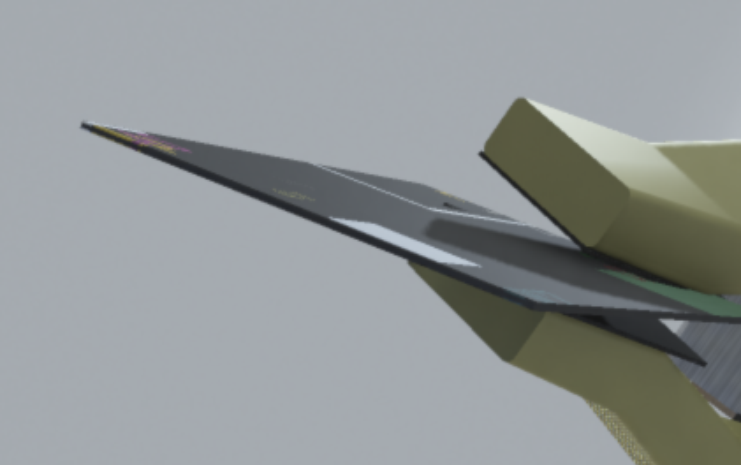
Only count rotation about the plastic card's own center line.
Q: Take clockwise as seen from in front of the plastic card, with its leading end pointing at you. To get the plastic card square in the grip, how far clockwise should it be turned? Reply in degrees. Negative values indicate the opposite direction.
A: 17
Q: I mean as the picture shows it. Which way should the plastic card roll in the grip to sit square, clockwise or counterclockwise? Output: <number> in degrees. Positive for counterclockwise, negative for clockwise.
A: -17
